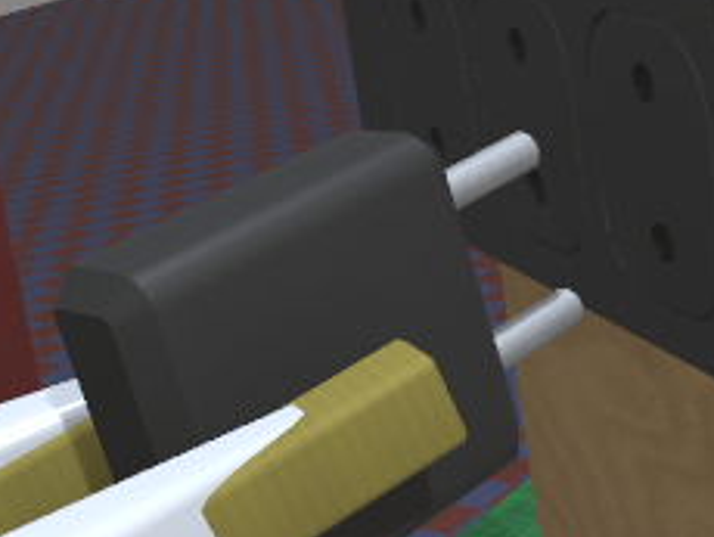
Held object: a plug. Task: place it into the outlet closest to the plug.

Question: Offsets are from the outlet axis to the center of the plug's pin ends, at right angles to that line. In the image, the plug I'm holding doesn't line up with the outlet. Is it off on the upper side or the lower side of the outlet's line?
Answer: lower
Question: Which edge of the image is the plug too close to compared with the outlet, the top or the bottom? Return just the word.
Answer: bottom
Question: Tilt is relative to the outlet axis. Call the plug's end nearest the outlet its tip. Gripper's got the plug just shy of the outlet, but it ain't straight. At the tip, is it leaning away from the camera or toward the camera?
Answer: Away
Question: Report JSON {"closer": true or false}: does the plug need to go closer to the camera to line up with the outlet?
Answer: {"closer": true}
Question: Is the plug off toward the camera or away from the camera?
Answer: away from the camera
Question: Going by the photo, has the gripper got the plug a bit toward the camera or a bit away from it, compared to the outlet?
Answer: A bit away from the camera, 5 mm.
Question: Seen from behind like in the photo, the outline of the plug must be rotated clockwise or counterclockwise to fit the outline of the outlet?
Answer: clockwise
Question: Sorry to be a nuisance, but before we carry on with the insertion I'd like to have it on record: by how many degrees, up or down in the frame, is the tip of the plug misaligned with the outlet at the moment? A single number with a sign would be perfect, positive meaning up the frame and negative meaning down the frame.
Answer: +11°
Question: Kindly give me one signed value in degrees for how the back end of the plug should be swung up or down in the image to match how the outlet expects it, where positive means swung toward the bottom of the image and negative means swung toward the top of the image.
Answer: -11°
